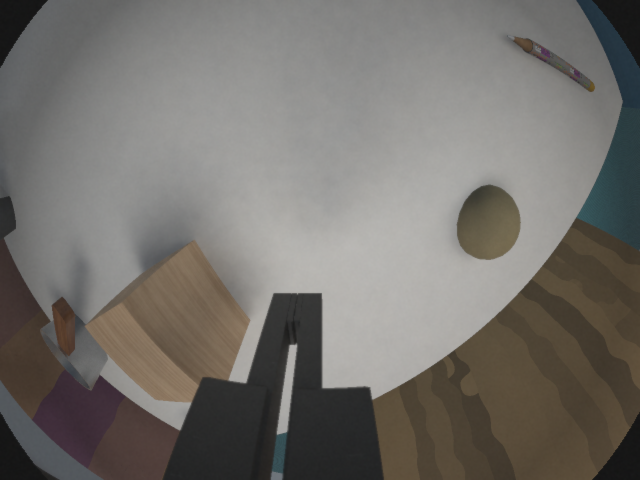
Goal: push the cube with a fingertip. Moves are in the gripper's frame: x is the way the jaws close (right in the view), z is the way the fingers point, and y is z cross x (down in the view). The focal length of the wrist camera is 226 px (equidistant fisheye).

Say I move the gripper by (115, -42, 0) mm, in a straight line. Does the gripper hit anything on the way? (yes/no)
no
